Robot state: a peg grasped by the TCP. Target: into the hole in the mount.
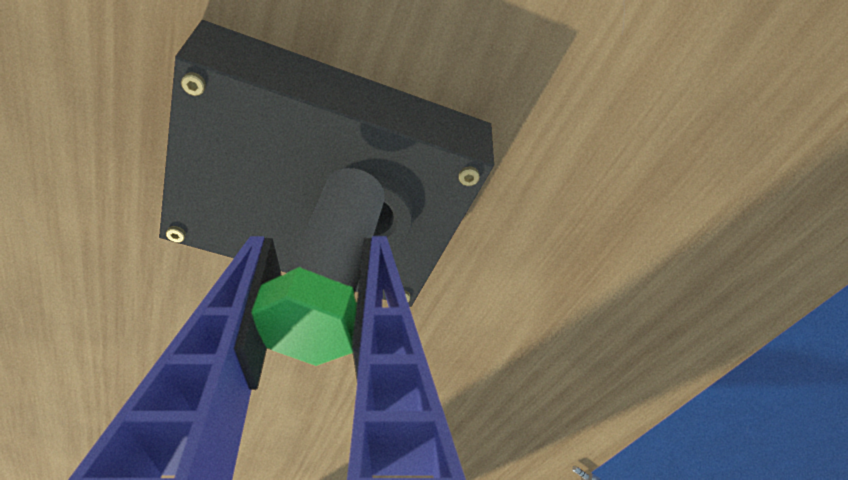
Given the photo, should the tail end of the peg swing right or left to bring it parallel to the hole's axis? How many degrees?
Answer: 6.2° right
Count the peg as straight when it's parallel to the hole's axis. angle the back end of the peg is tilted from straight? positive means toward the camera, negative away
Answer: -1.5°
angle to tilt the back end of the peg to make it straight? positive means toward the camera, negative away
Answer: +1.5°
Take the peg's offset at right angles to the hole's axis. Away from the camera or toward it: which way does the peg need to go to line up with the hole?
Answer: away
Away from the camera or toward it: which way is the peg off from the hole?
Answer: toward
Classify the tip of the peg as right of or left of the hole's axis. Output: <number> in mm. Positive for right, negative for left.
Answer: -4.4
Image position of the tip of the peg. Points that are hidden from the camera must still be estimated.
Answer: (355, 192)
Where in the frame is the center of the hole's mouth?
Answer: (365, 219)
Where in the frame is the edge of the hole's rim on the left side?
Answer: (338, 214)
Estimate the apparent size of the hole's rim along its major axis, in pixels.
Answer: 56
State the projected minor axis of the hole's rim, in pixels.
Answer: 41
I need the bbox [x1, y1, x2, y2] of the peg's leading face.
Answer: [326, 168, 384, 214]
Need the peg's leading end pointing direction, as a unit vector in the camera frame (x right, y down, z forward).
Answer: [0.15, -0.69, 0.71]
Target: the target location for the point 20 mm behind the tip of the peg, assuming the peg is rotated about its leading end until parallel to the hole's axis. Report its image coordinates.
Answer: (345, 243)
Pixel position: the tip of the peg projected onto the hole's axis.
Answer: (363, 233)
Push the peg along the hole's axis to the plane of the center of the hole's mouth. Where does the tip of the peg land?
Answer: (357, 177)
